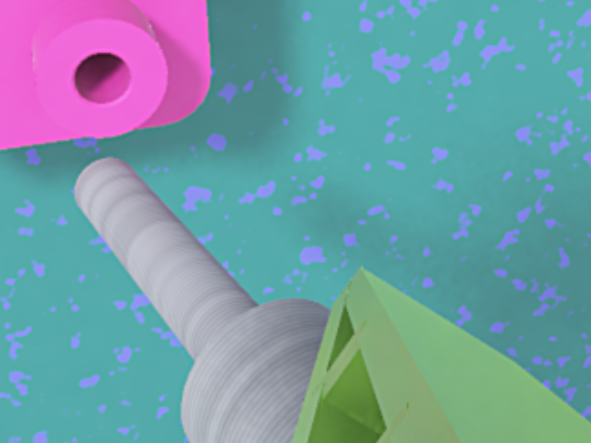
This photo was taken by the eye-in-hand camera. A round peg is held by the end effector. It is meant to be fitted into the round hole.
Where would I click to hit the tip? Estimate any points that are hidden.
[104, 186]
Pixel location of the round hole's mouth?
[103, 79]
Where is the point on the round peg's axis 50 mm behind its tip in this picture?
[285, 402]
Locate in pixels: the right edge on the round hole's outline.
[130, 73]
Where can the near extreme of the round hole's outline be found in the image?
[97, 54]
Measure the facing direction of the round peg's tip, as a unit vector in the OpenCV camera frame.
[-0.51, -0.29, 0.81]
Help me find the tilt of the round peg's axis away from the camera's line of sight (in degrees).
30 degrees
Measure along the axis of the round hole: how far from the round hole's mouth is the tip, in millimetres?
24.5 mm
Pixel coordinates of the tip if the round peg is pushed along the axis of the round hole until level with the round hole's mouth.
[87, 107]
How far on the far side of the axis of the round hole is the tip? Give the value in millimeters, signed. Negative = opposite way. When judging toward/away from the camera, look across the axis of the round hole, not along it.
+3.9
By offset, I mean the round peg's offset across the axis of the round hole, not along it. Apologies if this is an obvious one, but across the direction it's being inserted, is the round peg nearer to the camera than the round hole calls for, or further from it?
further
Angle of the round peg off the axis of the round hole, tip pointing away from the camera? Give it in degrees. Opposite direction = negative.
+2
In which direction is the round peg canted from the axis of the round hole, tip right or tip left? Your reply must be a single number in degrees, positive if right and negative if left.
-13
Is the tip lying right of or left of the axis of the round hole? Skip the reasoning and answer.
left
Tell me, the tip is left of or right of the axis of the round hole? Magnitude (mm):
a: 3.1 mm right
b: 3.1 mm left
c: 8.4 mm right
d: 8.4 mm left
b
